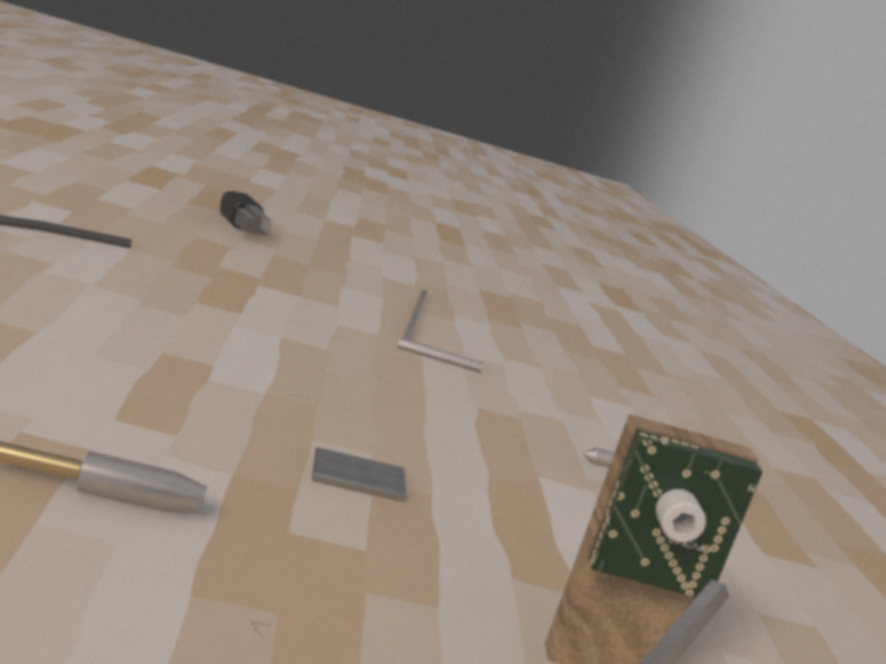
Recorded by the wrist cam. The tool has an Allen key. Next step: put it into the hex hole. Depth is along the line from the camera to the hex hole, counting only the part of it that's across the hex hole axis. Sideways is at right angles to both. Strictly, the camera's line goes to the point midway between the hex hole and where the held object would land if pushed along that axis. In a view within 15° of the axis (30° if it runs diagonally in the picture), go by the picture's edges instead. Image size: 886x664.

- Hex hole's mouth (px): x=684, y=523
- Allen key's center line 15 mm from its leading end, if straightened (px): x=745, y=647
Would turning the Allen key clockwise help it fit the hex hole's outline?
Yes.
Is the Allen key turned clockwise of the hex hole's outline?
No.
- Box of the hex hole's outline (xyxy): [672, 512, 696, 534]
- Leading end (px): x=717, y=591
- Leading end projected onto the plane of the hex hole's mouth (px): x=683, y=523
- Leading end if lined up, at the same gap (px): x=718, y=591
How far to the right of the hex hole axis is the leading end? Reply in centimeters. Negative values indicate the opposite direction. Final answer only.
-0.01
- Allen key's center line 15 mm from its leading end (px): x=682, y=633
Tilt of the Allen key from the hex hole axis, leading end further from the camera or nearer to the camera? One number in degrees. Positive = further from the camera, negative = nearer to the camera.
19
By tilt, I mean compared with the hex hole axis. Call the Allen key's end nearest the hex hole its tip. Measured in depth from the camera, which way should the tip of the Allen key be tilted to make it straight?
Toward the camera
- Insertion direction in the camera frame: [0.00, -0.28, 0.96]
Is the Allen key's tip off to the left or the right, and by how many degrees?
The right, 28°
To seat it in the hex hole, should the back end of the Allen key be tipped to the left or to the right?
right
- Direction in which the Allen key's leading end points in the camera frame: [0.55, -0.19, 0.81]
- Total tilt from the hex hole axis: 34 degrees
